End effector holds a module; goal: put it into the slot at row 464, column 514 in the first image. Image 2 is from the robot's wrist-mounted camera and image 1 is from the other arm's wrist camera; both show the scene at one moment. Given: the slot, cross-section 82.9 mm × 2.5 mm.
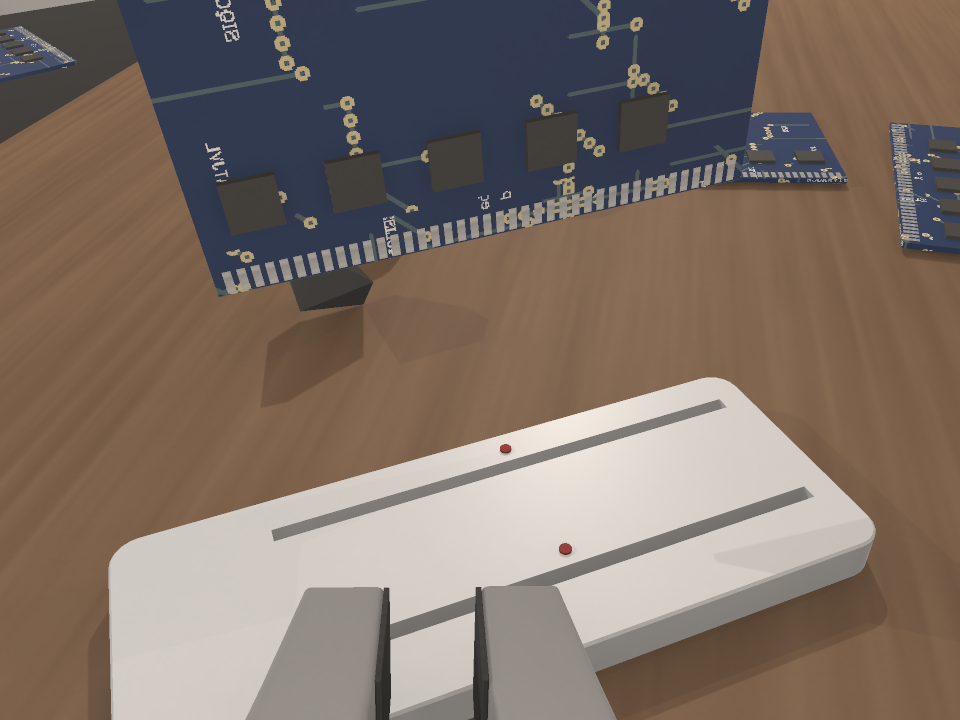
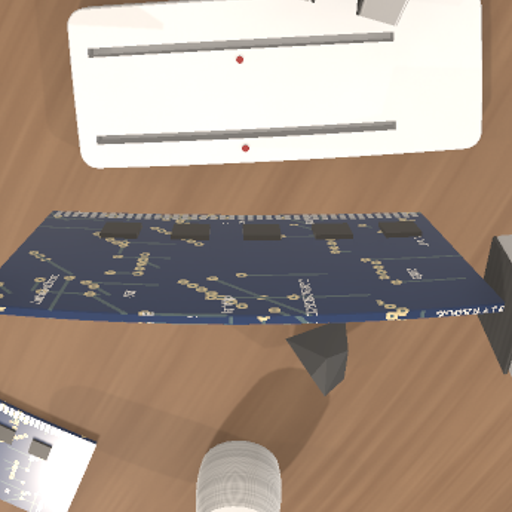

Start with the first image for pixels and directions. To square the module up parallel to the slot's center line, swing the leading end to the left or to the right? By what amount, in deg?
left, 1°
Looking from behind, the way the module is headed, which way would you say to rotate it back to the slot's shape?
Counterclockwise.
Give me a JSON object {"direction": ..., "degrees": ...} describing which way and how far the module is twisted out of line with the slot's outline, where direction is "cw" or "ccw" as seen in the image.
{"direction": "cw", "degrees": 4}
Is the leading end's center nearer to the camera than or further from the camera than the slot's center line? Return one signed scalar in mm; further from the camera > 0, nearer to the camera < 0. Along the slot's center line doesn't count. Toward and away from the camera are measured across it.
+8.4
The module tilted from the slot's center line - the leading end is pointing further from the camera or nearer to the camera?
further
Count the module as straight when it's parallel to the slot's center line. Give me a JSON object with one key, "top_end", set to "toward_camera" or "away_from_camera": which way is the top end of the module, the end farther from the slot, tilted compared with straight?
{"top_end": "toward_camera"}
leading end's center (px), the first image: (492, 232)
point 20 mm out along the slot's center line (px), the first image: (512, 371)
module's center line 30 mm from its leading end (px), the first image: (479, 33)
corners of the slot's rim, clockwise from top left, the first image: (277, 528), (714, 400), (722, 408), (280, 539)
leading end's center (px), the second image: (236, 218)
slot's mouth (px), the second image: (244, 133)
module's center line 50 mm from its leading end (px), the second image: (236, 315)
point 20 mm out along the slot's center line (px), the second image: (241, 154)
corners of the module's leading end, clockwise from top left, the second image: (61, 210), (412, 211), (411, 218), (61, 217)
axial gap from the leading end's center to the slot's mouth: 40.0 mm
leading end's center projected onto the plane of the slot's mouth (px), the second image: (243, 164)
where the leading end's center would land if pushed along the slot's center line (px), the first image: (500, 432)
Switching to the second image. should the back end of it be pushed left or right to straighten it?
left
